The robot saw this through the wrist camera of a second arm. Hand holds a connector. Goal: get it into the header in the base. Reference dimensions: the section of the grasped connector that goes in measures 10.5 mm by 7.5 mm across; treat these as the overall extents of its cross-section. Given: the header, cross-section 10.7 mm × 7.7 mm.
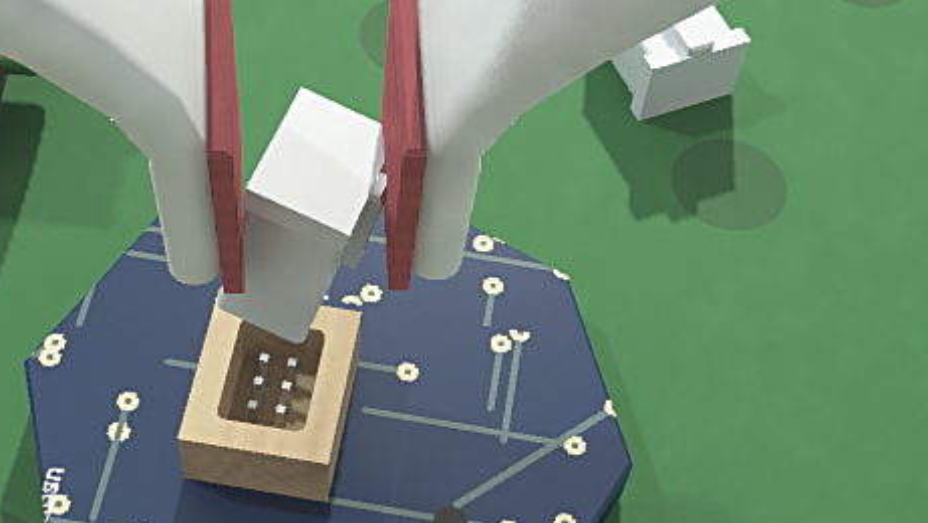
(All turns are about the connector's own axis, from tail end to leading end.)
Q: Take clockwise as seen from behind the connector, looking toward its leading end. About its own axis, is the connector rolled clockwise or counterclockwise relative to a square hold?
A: Clockwise
